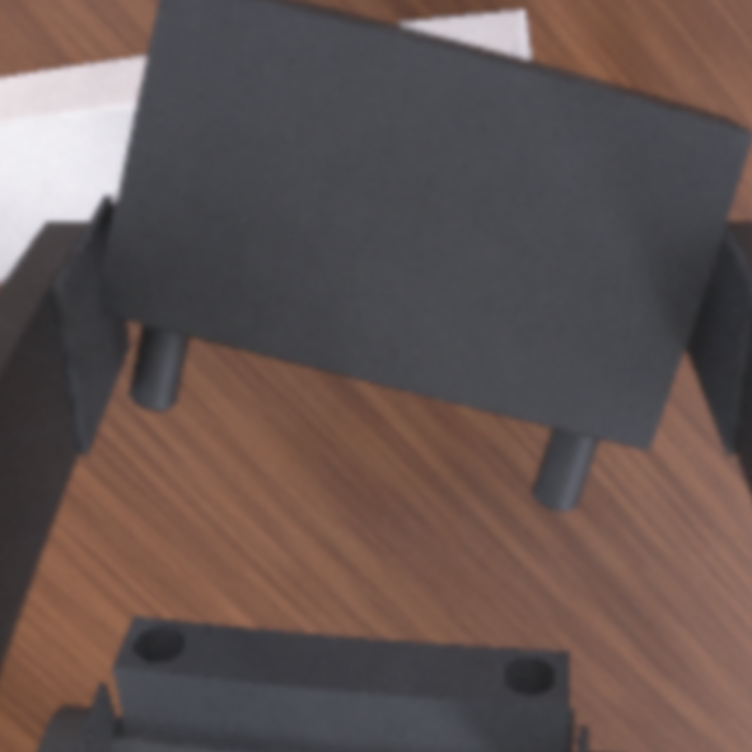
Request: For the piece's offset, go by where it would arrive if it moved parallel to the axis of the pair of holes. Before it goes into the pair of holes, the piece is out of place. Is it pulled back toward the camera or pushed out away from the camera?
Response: Pushed out

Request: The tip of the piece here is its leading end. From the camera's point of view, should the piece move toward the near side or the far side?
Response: Toward the near side.

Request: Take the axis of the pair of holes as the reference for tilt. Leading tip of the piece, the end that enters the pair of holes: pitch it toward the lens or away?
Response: Away

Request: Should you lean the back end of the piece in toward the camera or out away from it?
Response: toward

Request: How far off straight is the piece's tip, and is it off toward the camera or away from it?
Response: 10°, toward the camera

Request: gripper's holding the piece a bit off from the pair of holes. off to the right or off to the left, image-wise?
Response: to the right

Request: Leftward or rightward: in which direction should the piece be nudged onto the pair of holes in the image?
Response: Leftward

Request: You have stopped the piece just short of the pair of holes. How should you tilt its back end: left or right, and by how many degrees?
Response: Left, 15°

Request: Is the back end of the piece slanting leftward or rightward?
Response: It slants rightward.

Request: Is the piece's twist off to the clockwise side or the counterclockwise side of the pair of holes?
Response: counterclockwise

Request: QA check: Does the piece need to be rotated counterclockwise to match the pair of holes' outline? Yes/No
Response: No
